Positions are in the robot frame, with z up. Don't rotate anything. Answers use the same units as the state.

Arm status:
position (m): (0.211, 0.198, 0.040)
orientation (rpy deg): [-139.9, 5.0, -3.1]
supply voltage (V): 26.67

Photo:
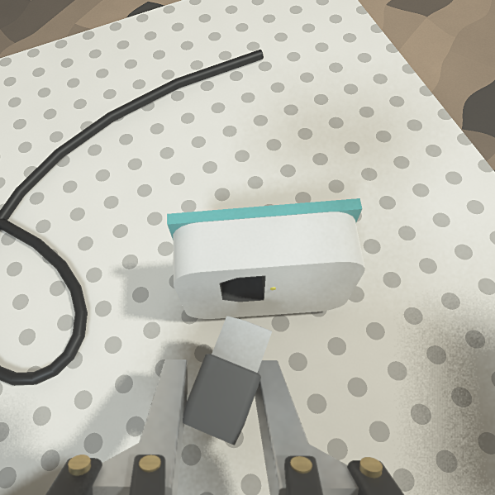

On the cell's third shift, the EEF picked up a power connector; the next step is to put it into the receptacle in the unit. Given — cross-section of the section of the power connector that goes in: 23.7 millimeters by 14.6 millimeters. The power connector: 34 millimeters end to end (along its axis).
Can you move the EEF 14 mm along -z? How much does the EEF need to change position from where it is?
(0.000, 0.000, -0.014)
